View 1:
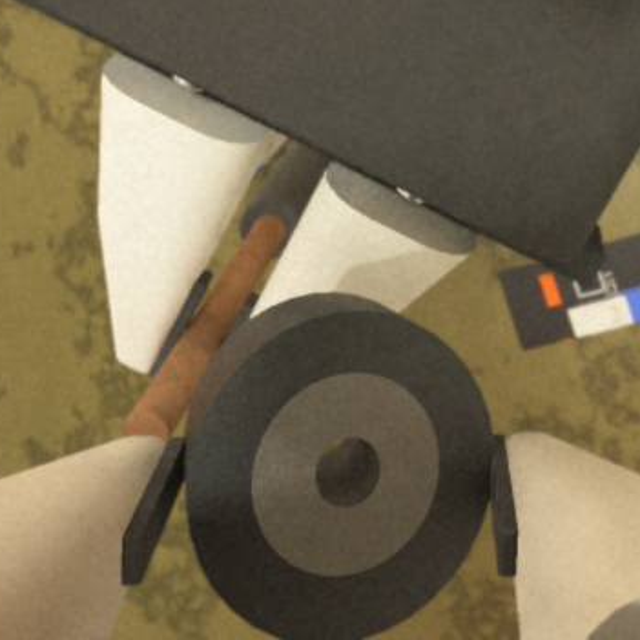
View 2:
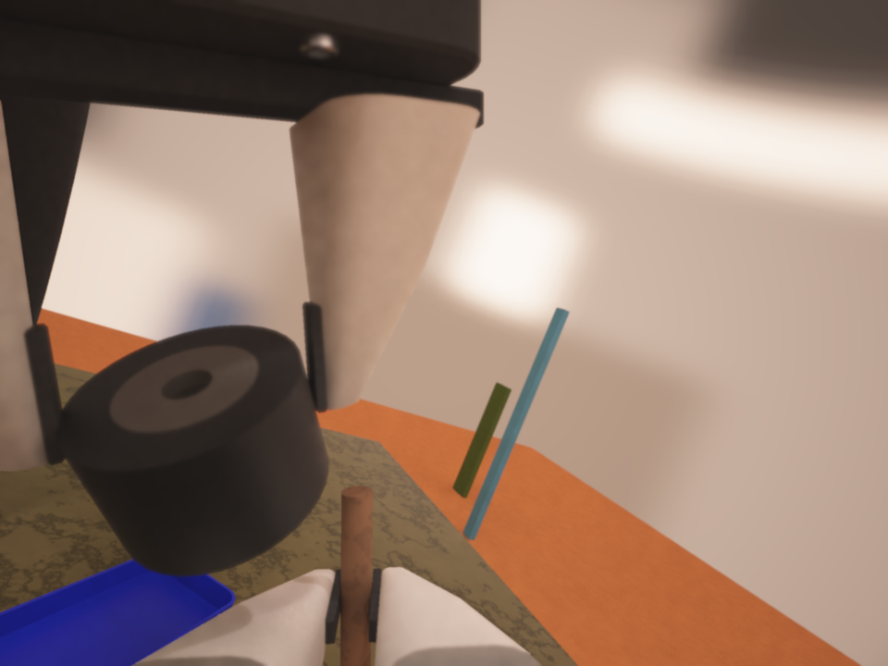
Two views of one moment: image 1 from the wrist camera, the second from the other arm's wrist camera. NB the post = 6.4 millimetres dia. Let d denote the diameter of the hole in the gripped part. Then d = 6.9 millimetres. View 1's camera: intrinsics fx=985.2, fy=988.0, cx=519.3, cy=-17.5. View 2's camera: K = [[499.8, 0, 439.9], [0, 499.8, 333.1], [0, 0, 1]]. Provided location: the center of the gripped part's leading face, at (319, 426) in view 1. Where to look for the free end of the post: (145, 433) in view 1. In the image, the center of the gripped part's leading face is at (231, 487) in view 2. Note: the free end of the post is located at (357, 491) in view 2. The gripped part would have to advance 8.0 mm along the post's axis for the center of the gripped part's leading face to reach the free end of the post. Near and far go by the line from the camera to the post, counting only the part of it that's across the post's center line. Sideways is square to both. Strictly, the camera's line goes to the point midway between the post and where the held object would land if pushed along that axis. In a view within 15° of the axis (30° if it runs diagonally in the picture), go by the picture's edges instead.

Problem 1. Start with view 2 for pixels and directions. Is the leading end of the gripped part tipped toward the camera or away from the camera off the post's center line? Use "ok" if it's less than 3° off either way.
away

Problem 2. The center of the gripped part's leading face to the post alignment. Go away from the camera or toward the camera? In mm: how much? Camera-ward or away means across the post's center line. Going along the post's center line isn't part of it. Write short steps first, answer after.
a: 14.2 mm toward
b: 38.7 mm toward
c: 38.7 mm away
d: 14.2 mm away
View 2: leading end at (231, 487), post at (357, 491)
View 1: leading end at (319, 426), post at (145, 433)
Let g be the gap along the axis, d the offset away from view 2's camera, and s the offset to the right in view 2
s ≈ -22.3 mm
In view 2 it looks 1.5 mm out along the axis: 0.93 g + 0.36 d + 0.04 s = 1.5
In view 1 it looks -9.8 mm out along the axis: 0.63 g + 0.75 d + 0.19 s = -9.8
Solving: g = 8.1 mm, d = -14.2 mm
Answer: d

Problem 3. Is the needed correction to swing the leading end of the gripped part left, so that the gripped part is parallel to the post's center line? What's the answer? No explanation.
yes
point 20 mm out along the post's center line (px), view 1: (79, 541)
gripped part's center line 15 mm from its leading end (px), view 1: (338, 456)
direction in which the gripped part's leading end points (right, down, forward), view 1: [-0.33, 0.19, 0.93]
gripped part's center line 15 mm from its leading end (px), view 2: (202, 419)
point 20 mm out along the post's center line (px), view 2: (358, 396)
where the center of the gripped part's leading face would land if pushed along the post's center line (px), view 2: (232, 534)
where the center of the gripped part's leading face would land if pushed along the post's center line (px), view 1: (332, 389)
